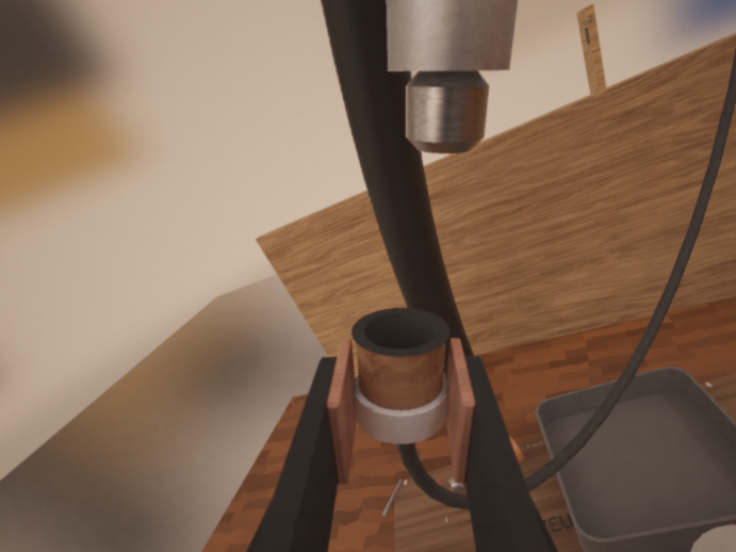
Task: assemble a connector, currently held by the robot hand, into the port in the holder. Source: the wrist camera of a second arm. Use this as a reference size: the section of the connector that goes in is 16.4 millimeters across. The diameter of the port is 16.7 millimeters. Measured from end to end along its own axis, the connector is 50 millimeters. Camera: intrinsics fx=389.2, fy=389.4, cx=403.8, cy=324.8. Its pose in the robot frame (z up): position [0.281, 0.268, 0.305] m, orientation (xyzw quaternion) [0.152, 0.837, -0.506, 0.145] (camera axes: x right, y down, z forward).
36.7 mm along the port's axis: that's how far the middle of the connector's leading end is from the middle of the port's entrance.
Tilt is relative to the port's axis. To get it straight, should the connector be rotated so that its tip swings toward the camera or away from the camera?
Toward the camera
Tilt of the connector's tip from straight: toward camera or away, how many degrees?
Away, 4°
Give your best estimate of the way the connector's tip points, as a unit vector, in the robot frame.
[0.38, -0.12, -0.92]
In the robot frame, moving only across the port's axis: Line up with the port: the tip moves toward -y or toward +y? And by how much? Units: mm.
12.4 mm +y
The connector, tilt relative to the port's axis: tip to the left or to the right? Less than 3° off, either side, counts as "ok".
ok
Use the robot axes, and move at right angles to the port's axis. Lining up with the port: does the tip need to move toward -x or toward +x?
+x
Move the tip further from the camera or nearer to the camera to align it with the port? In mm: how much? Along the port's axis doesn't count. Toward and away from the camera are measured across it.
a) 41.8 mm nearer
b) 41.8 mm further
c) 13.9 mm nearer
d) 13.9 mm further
c
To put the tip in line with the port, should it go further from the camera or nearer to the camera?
nearer
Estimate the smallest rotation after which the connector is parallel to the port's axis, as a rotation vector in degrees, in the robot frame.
[4, -1, 2]
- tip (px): [444, 149]
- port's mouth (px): [400, 329]
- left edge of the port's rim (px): [364, 328]
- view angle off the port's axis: 60°
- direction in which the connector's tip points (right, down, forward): [0.00, 0.84, 0.55]
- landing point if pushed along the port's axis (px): [437, 304]
